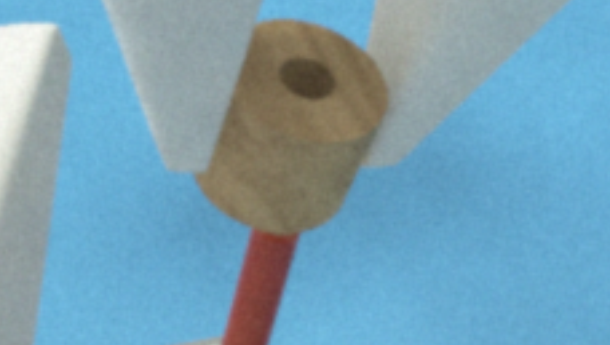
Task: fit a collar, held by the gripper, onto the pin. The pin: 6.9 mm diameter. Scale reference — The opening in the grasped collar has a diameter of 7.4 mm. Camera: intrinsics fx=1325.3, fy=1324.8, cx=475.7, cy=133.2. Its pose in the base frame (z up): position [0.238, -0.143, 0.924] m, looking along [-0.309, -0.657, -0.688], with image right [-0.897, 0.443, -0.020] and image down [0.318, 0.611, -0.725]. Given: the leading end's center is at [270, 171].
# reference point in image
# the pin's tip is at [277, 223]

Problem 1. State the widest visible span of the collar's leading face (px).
161 px
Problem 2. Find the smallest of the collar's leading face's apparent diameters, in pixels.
115 px
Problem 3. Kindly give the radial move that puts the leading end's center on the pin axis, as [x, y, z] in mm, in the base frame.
[-3.3, -0.5, -1.3]
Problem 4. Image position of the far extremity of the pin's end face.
[280, 212]
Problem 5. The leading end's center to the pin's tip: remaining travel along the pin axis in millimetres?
10 mm
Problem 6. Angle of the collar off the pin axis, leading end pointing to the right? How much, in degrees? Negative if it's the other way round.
-5
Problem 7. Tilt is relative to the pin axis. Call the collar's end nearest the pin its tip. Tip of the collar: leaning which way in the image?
Left
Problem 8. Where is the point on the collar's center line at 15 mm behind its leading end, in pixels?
[300, 96]
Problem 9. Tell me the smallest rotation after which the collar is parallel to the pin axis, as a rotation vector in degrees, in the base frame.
[12, -2, 5]
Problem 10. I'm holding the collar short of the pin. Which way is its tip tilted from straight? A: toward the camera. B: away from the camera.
B
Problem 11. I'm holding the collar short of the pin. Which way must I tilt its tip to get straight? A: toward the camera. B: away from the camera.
A
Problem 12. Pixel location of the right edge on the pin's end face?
[297, 228]
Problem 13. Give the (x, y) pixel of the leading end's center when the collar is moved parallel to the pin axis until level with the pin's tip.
[255, 227]
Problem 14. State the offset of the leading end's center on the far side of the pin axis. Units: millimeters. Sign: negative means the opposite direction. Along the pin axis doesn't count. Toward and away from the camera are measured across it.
-2
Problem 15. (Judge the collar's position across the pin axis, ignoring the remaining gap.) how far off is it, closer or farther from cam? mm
closer, 2 mm
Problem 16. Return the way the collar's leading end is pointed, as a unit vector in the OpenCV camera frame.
[-0.36, 0.66, 0.66]
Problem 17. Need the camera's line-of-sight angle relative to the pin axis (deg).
53 degrees
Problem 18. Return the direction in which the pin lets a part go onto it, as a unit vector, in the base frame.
[0.36, 0.03, -0.93]
